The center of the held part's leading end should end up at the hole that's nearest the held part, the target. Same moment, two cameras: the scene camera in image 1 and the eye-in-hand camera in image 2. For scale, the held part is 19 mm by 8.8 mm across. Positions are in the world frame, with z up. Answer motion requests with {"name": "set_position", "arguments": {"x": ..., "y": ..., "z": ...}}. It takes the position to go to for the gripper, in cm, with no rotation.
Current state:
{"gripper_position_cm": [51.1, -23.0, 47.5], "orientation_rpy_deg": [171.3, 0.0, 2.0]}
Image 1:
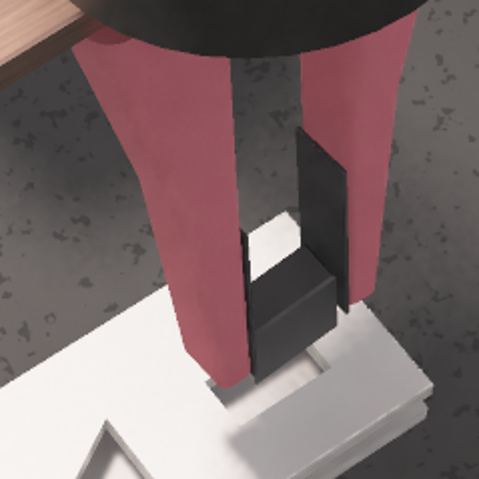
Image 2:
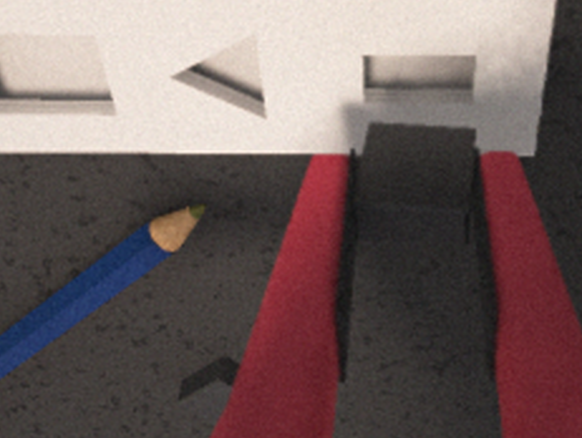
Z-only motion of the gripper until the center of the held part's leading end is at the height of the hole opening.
{"name": "set_position", "arguments": {"x": 51.1, "y": -23.0, "z": 45.9}}
